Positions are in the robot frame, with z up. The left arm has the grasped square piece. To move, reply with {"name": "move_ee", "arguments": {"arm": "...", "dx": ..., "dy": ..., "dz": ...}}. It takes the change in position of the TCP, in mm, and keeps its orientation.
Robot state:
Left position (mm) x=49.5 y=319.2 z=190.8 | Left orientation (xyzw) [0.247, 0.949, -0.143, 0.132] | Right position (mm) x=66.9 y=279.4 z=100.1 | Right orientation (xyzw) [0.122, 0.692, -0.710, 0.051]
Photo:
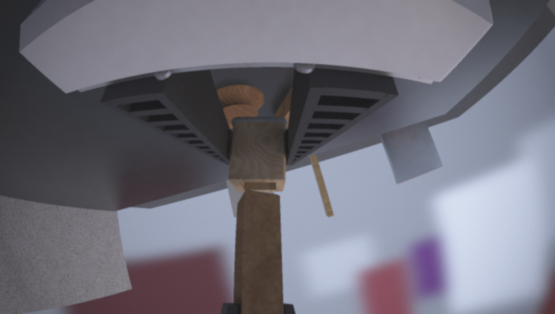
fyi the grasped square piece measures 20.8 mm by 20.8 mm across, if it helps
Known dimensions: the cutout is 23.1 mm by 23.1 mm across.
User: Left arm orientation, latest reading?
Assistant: [0.247, 0.949, -0.143, 0.132]
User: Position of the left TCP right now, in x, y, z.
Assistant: x=49.5 y=319.2 z=190.8
